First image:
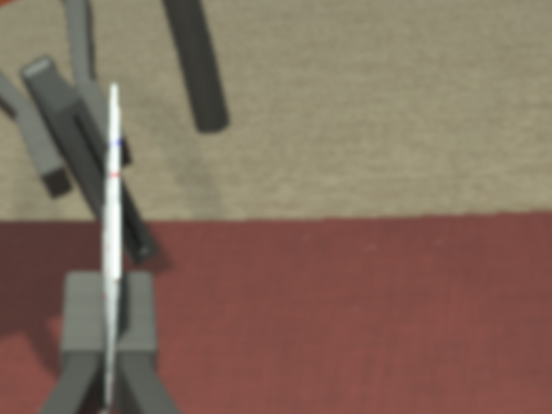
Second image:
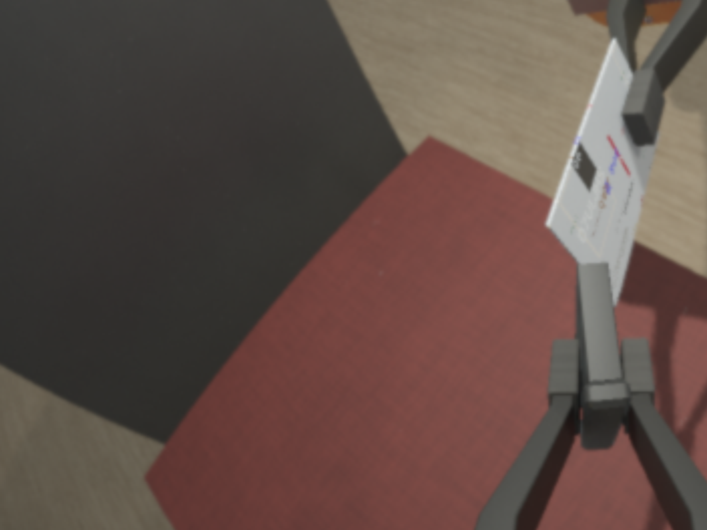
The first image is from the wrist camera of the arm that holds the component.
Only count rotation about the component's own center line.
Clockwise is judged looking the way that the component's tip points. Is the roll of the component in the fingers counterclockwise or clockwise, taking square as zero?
Clockwise

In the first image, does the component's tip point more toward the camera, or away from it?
Away
